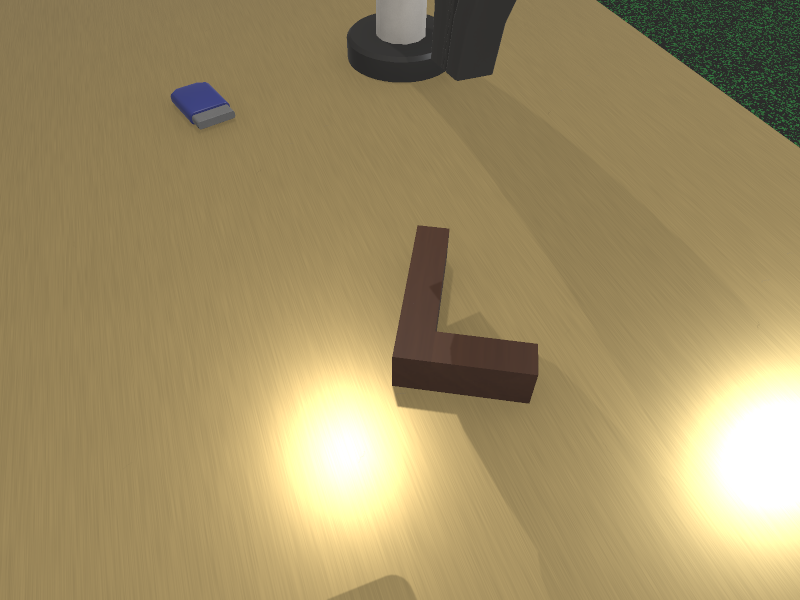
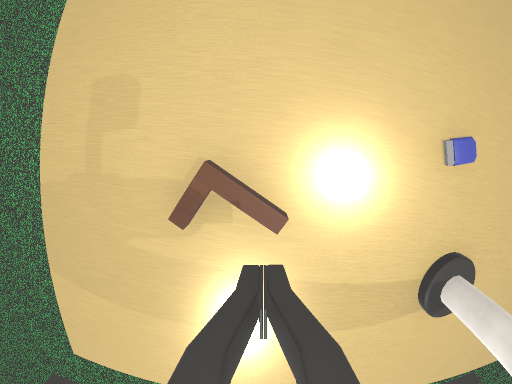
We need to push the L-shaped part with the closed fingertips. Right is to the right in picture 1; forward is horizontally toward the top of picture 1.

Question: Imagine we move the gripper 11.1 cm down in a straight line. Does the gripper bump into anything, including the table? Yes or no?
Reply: Yes
